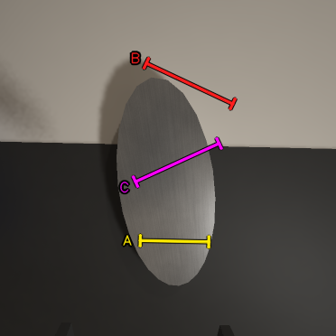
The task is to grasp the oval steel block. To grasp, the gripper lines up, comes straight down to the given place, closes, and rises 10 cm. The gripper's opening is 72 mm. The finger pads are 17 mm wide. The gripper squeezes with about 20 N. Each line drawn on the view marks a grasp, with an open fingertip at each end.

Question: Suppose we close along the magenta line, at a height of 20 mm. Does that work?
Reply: No
